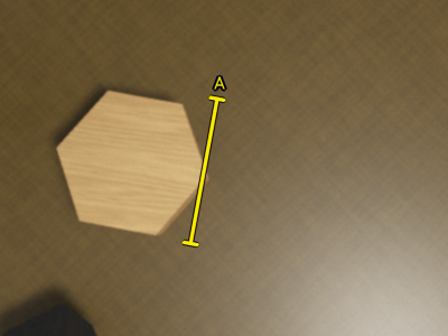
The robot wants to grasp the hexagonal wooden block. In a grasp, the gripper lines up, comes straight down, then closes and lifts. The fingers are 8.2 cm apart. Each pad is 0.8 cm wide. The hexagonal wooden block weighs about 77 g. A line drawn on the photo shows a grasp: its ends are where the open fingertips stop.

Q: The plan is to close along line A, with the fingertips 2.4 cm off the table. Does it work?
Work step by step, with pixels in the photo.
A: Open fingertips: (190, 243) and (217, 98)
Way in: clear.
The fingers overlap it by 0.4 cm from their tips.
They meet a corner or a slope.
That's too steep for friction to hold.
Answer: No
